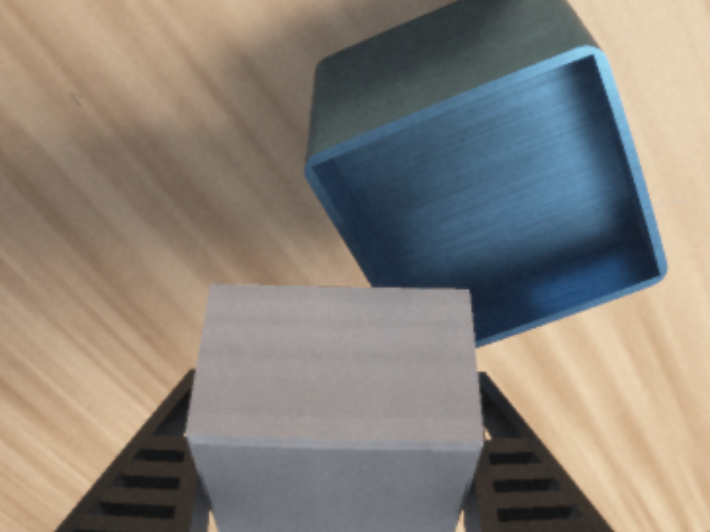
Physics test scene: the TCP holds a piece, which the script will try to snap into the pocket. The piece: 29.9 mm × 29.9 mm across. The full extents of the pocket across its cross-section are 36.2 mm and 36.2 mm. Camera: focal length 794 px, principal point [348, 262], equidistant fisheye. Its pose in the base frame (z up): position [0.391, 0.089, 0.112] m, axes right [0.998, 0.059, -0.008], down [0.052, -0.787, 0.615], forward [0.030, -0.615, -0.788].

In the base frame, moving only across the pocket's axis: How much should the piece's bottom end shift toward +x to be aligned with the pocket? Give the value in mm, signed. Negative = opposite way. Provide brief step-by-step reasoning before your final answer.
Move to the right ≈ 22.4 mm, along [0.98, 0.19, 0.00]
Move away from the viewer ≈ -11.8 mm, along [0.19, -0.98, 0.00]
x: 22.4 × 0.98 + -11.8 × 0.19 = 19.7 mm
Answer: 19.7

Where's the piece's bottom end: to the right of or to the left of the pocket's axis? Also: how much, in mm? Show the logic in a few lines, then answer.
Leading end at [339, 358], pocket at [501, 224]
Gap along the axis ≈ 9.5 mm
Pushed straight in, it lands at [340, 309]
Its miss has a component of 168.9 px to the left
Scale that way ≈ 7.53 px/mm
Offset = 168.9 / 7.53 = 22.4 mm
Answer: left, 22.4 mm

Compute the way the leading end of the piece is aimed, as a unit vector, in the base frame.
[0.00, 0.17, -0.99]

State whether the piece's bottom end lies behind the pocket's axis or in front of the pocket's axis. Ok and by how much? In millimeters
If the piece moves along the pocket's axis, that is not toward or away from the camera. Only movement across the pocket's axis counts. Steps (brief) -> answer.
Leading end at [339, 358], pocket at [501, 224]
Gap along the axis ≈ 9.5 mm
Pushed straight in, it lands at [340, 309]
Its miss has a component of 69.2 px away from the viewer
Scale that way ≈ 5.88 px/mm
Offset = 69.2 / 5.88 = 11.8 mm
Answer: behind, 11.8 mm

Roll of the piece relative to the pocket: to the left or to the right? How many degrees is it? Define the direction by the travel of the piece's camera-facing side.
right, 27 degrees

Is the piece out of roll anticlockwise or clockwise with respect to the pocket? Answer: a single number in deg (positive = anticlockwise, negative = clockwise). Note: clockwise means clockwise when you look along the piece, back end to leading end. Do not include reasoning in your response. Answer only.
-27

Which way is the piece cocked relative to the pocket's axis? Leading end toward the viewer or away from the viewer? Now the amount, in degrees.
toward, 9 degrees

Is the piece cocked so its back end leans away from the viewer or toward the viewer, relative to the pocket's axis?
away

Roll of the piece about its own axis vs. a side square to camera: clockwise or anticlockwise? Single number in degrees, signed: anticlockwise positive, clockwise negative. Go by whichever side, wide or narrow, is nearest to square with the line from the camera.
1

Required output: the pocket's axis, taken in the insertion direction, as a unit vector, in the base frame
[0.00, 0.00, -1.00]

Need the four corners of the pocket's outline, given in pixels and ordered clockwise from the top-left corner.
[311, 166], [593, 53], [660, 275], [425, 358]

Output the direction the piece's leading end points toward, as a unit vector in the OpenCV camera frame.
[0.02, -0.74, 0.67]
